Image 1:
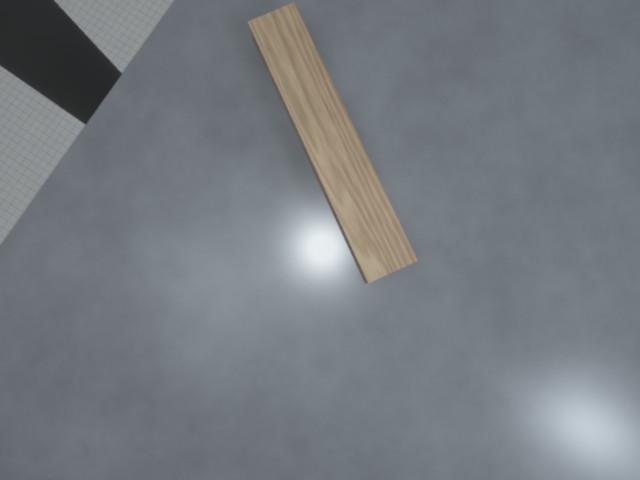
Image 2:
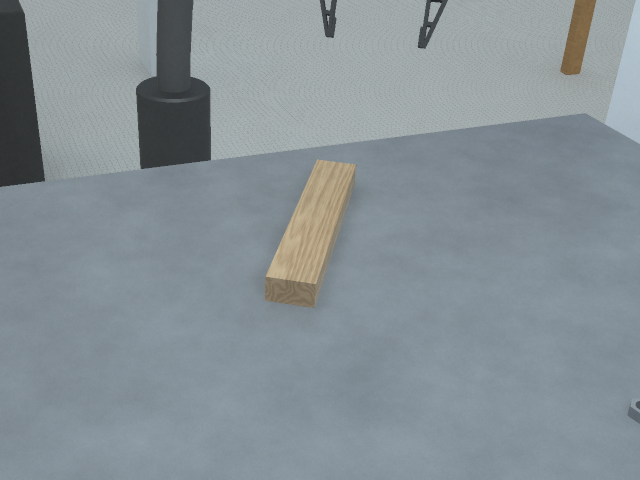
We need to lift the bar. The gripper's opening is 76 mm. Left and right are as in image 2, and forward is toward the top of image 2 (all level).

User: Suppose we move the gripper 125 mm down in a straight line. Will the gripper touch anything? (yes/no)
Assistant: no
